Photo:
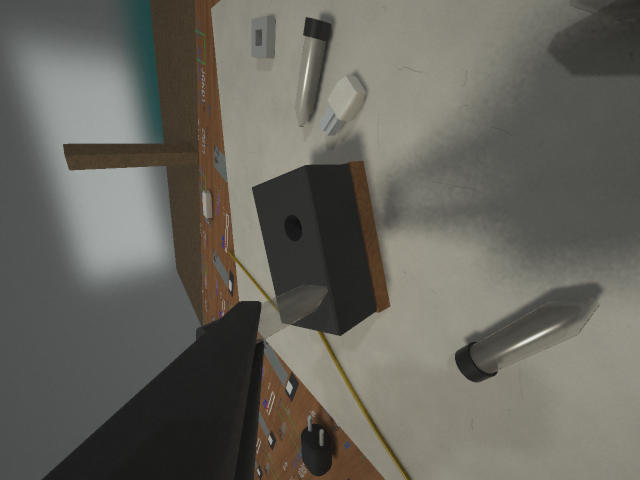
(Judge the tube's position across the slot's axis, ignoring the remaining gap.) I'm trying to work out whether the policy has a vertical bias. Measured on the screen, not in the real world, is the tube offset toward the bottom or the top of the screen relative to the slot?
Bottom
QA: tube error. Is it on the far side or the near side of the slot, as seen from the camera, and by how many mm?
Near side, 16.7 mm
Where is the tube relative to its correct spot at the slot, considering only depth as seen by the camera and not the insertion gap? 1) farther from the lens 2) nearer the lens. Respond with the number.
2
